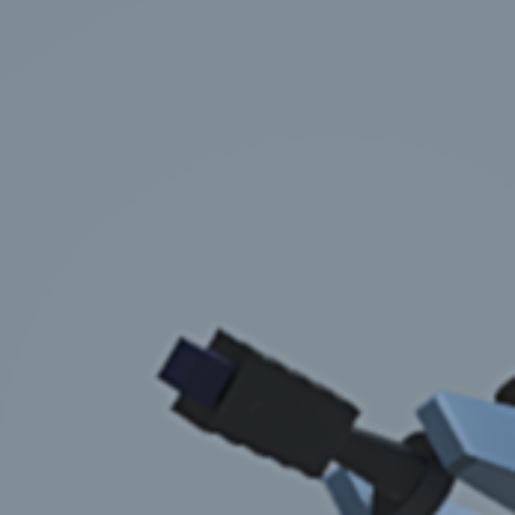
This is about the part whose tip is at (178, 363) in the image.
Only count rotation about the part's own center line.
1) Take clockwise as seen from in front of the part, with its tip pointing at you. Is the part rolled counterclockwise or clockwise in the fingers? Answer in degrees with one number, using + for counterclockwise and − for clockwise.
25

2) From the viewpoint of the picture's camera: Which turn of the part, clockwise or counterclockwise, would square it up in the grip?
Clockwise

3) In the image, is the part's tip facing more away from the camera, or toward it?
Toward

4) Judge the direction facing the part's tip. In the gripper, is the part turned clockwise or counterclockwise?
Counterclockwise
